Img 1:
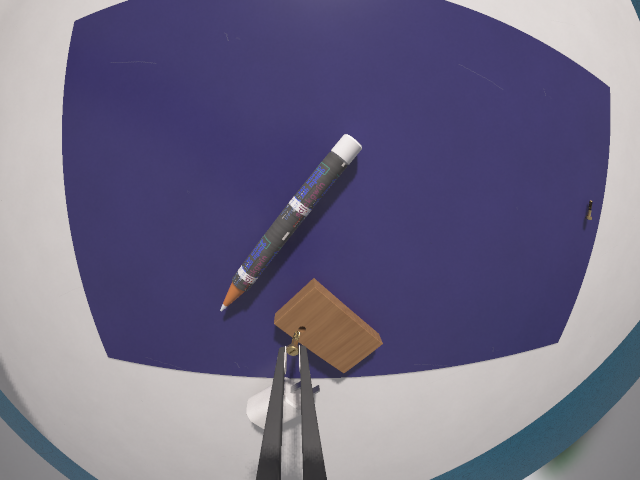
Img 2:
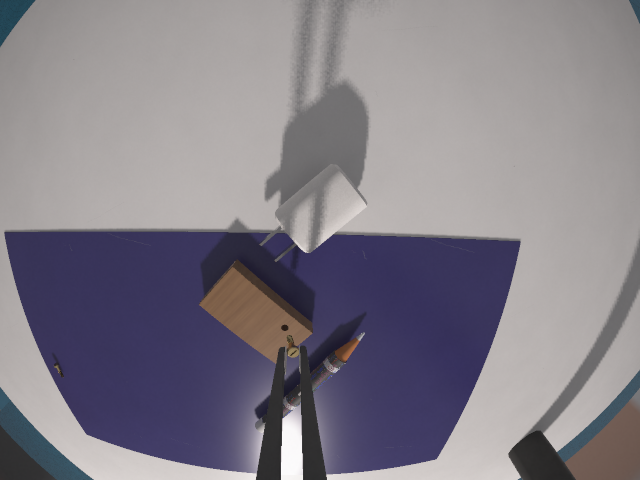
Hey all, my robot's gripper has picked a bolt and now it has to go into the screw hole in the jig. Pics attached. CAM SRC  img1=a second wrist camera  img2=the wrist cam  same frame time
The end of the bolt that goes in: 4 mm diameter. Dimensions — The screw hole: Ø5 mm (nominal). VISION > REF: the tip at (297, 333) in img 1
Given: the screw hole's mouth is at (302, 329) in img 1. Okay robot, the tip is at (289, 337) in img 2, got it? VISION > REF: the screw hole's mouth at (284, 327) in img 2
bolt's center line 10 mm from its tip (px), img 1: (294, 343)
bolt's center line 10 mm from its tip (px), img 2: (291, 345)
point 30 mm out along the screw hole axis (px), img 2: (282, 355)
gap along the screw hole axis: 7.4 mm
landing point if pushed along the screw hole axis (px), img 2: (289, 330)
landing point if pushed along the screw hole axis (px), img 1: (297, 326)

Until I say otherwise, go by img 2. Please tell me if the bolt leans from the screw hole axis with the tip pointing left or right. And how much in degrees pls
left, 9°

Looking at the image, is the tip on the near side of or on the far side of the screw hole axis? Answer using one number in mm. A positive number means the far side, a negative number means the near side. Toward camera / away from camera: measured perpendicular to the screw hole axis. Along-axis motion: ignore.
2.1

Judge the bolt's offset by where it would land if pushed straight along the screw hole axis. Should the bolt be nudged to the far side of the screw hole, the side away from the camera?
No
